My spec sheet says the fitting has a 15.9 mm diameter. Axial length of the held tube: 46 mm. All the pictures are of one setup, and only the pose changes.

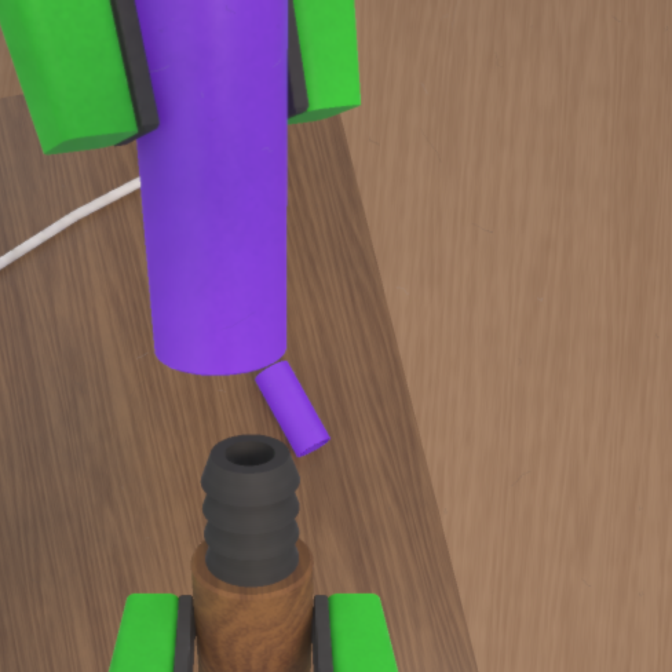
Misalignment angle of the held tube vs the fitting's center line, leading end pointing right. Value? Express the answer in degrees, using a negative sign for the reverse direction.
0.0

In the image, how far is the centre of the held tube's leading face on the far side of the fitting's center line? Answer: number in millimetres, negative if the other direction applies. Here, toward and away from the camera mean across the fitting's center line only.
1.0
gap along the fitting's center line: 17.0 mm

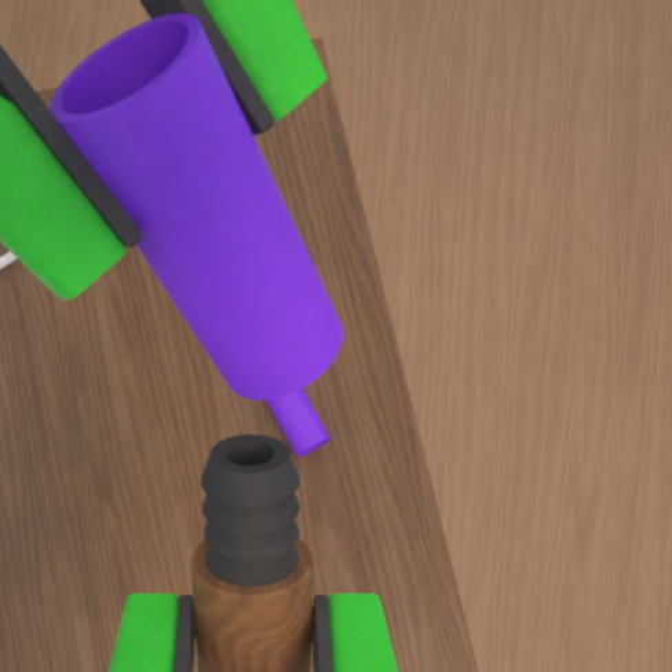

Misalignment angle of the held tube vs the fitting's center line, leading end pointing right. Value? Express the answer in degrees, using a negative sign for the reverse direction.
23.1

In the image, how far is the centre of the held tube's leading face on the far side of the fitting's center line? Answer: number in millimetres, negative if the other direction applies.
3.6
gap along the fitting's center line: 15.2 mm

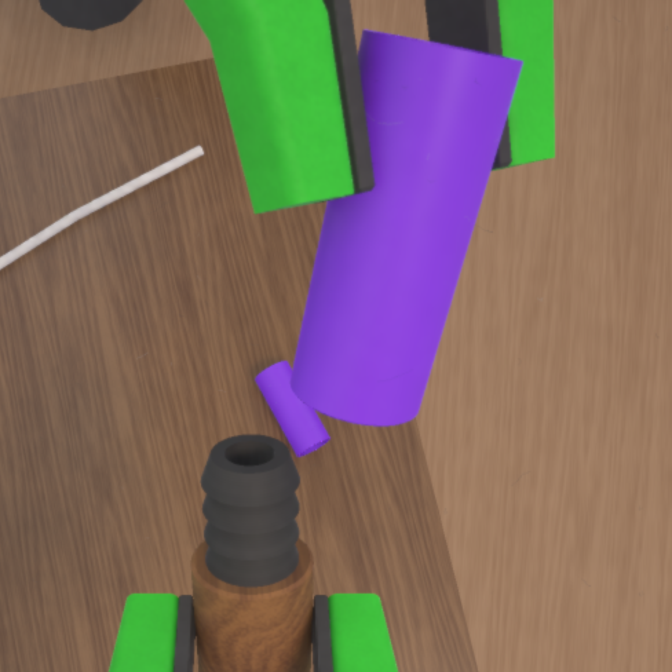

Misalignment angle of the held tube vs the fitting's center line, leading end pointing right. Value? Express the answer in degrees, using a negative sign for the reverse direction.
-10.5

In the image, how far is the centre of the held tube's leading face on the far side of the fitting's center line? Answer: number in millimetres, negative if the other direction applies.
-1.8
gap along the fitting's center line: 10.8 mm

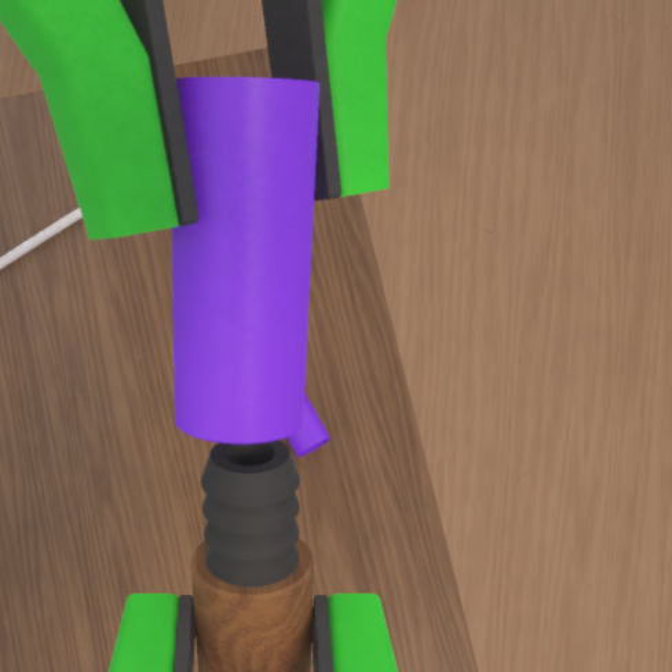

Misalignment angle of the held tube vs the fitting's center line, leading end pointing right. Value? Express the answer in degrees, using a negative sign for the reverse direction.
-2.5

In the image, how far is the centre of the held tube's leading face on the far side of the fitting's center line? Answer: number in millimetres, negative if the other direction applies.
-2.0
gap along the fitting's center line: 6.4 mm

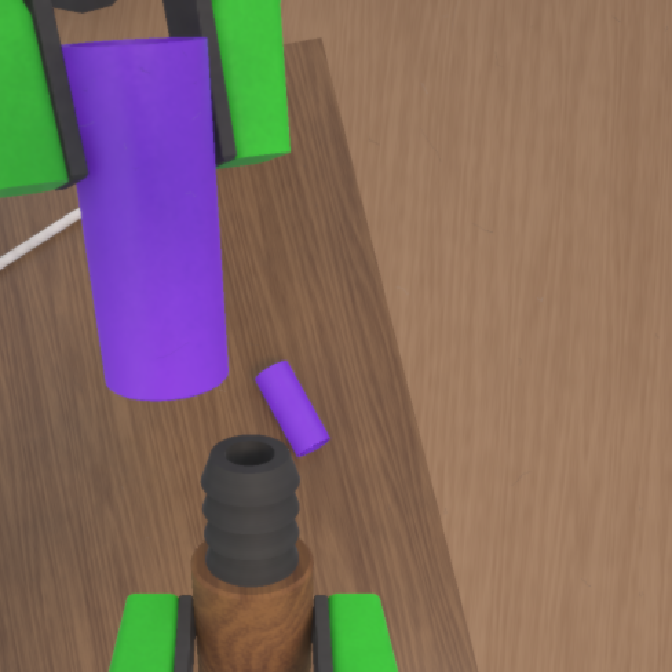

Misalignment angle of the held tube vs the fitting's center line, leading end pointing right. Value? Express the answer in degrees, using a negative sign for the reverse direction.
1.5

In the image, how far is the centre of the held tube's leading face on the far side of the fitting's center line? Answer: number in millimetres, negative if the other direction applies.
7.2
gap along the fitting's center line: 10.4 mm

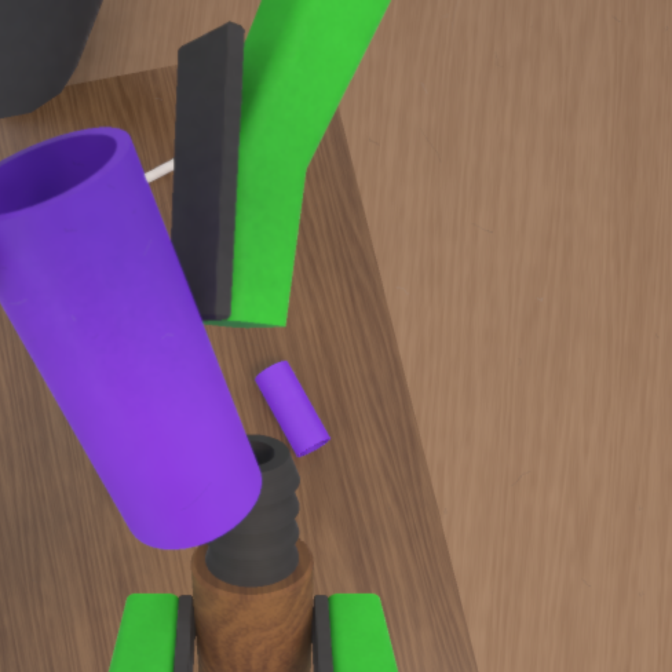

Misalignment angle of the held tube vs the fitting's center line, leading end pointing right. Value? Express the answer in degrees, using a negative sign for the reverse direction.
16.0

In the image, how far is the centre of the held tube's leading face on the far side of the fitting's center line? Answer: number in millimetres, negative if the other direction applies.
-18.2
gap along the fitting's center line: 4.0 mm

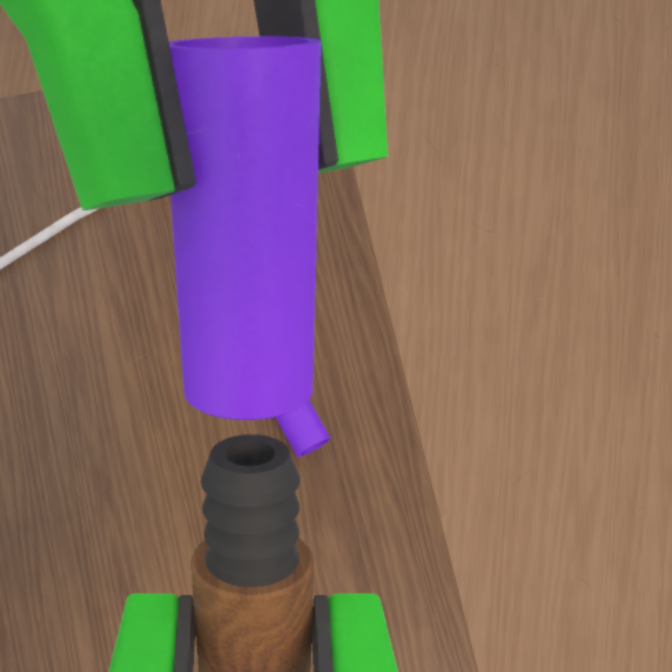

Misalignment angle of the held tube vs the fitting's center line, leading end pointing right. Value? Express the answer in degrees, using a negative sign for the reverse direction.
0.0

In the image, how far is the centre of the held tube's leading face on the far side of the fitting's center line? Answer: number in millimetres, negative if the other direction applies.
0.0
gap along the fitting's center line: 10.6 mm

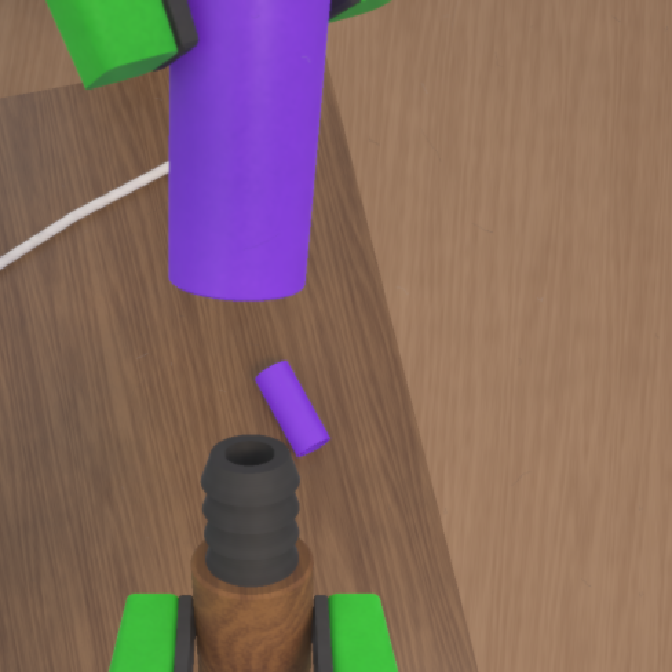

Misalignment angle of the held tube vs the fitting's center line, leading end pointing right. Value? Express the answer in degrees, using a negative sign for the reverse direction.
-4.3

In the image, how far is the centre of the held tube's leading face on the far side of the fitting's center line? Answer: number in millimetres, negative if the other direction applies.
1.7
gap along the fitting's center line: 26.8 mm
